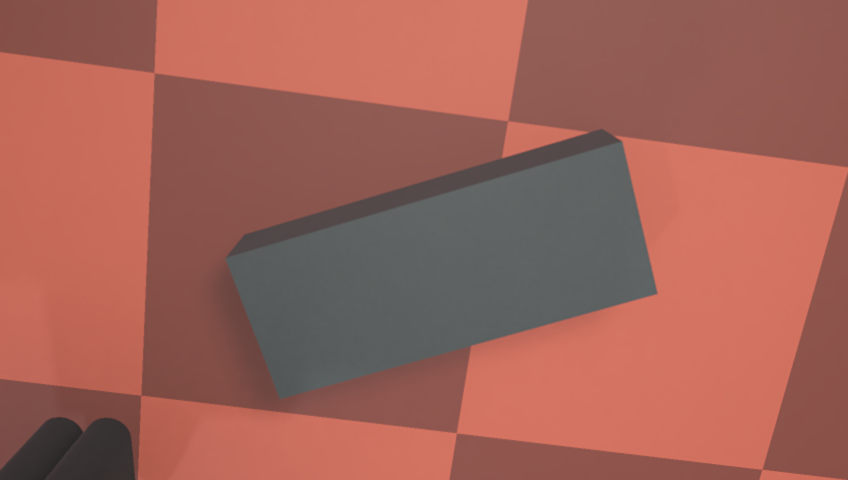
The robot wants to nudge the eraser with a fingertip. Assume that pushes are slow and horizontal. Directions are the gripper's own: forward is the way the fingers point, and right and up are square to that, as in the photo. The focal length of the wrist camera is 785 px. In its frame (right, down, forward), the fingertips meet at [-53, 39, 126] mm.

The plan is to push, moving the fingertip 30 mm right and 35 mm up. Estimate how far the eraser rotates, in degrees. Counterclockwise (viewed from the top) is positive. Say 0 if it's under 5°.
-17
